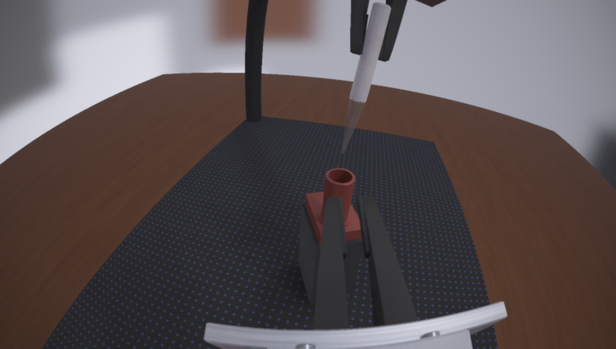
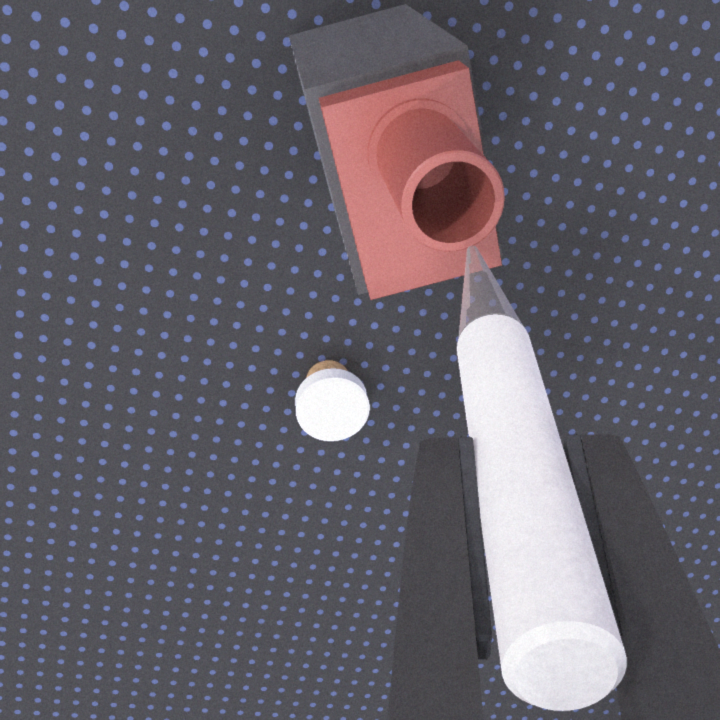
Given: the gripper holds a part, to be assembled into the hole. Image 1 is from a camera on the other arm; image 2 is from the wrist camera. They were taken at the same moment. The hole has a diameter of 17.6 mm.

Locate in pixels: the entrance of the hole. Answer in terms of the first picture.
(340, 175)

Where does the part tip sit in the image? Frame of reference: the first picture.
(342, 152)

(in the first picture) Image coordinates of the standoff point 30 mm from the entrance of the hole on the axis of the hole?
(345, 138)

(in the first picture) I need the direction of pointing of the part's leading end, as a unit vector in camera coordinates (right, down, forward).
[-0.18, 0.82, 0.54]

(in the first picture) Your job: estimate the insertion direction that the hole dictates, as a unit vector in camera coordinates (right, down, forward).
[-0.04, 0.83, 0.56]

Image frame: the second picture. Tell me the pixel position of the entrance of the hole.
(453, 203)

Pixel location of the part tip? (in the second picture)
(472, 250)

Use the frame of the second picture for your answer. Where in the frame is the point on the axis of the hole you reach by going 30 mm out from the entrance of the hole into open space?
(488, 255)

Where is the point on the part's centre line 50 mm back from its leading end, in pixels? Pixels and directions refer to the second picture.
(500, 379)

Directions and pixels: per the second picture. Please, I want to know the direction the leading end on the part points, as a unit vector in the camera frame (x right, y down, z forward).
[0.03, -0.48, 0.88]

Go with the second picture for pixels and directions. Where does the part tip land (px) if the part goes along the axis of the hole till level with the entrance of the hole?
(453, 221)

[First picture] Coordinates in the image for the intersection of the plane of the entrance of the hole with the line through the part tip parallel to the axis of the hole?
(339, 172)

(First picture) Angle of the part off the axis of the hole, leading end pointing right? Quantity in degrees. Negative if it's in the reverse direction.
-8

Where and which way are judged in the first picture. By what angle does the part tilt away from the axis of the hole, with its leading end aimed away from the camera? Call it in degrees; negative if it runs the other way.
-2

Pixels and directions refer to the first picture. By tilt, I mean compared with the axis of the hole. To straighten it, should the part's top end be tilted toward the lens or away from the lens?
Toward the lens, 2 degrees.

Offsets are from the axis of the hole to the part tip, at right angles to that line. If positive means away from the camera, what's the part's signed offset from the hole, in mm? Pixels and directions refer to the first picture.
+4.0 mm

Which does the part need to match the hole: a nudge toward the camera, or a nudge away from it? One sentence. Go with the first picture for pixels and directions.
It needs a nudge toward the camera.

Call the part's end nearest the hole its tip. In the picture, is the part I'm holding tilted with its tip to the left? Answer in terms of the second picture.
No

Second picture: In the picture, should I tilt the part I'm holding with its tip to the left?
Yes
